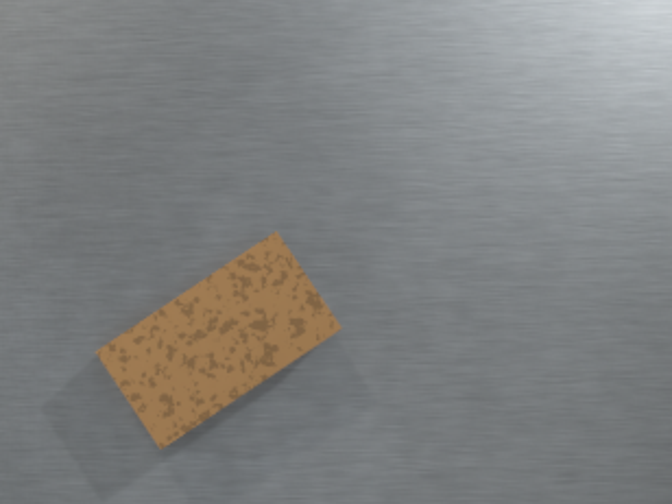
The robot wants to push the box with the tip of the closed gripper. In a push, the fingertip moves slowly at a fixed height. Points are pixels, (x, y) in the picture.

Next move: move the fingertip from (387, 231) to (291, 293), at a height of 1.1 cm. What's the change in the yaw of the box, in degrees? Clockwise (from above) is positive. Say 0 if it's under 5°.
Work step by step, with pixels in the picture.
In the picture, it goes mostly left.
The center of mass is at (217, 341).
The push's line passes through the center of mass.
Pushing left, through the center of mass, slides it with almost no turn.
Answer: 0
